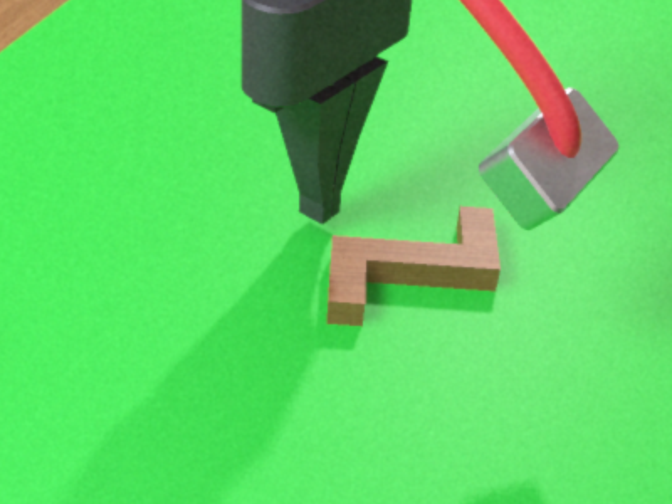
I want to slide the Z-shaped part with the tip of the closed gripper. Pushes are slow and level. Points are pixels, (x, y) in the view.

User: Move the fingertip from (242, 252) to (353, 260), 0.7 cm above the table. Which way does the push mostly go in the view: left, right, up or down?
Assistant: right

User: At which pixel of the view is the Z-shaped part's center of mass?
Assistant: (413, 263)

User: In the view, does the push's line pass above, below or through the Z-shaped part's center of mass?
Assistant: Through it

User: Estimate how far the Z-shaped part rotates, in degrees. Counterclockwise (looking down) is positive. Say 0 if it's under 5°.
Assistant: 0
